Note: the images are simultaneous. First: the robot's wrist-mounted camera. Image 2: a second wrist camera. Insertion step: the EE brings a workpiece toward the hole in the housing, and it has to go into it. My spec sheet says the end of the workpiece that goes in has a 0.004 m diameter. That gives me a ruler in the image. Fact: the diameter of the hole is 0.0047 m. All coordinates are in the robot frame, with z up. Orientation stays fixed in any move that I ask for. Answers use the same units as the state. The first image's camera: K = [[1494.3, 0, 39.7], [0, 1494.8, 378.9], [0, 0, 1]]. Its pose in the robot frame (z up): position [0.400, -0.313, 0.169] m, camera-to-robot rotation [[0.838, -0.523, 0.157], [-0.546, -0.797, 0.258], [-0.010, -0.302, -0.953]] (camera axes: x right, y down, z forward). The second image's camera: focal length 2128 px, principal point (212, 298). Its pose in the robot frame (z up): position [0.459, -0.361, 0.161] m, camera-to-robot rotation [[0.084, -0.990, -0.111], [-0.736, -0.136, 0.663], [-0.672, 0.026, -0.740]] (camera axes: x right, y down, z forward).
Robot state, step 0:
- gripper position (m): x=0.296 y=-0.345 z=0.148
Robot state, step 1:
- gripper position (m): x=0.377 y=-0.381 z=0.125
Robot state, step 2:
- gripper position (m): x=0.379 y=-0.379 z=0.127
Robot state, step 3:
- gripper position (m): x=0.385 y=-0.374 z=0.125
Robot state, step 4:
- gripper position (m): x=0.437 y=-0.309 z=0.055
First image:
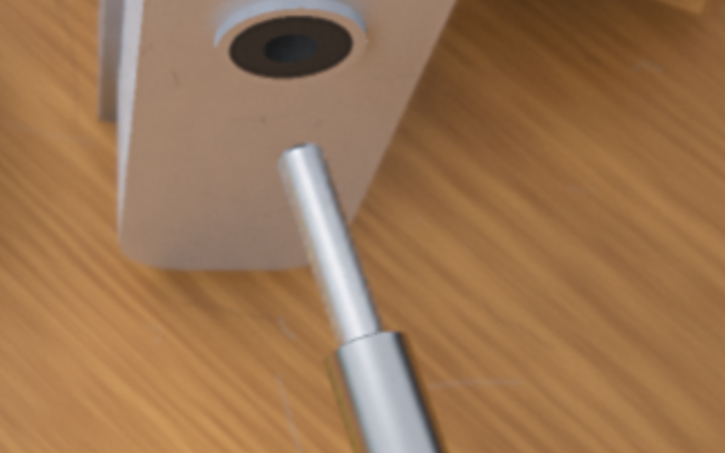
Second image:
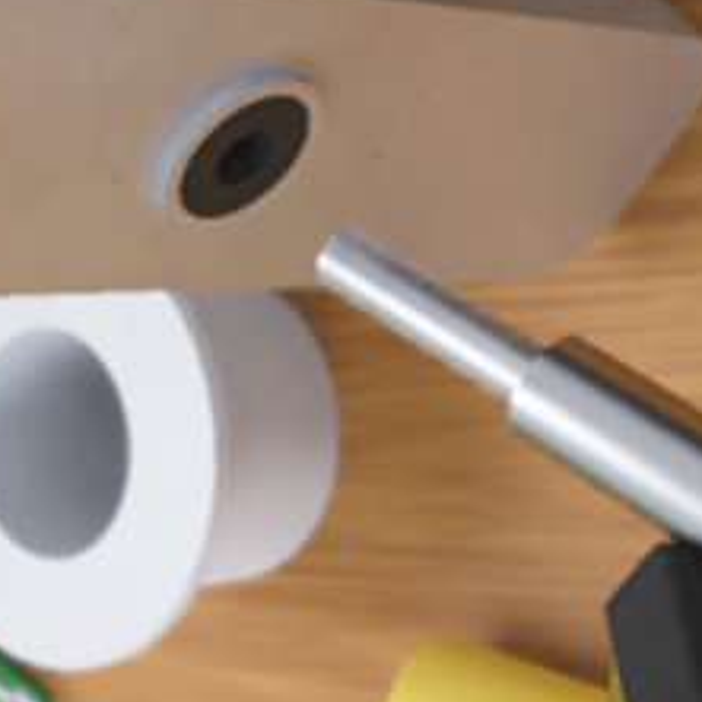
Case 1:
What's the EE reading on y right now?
-0.309

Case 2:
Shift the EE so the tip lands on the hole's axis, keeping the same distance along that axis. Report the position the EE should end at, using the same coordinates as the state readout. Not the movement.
x=0.437 y=-0.309 z=0.055
